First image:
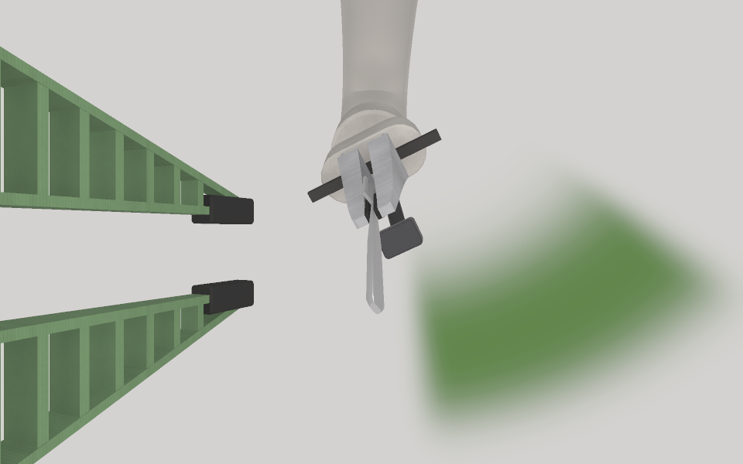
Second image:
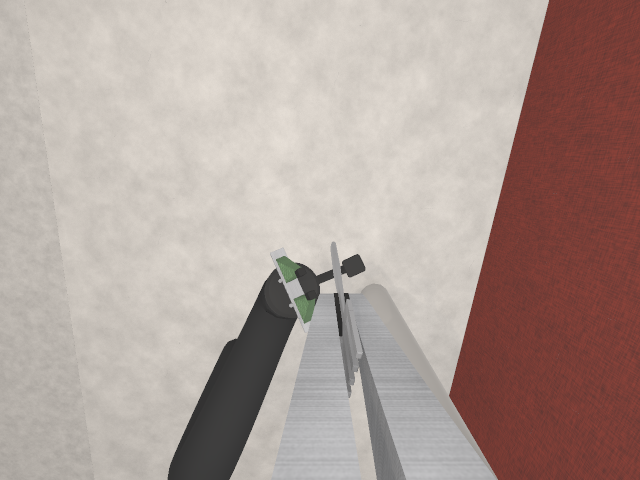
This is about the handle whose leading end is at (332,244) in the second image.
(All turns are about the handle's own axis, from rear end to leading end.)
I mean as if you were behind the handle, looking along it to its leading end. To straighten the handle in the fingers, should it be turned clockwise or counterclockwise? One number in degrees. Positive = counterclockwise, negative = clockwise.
12
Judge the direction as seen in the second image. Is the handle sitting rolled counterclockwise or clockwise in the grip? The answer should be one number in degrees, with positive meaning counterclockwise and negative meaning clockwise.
-12
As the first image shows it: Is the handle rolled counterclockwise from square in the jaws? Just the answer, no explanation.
yes
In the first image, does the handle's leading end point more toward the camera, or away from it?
toward
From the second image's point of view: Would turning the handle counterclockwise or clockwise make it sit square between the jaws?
counterclockwise
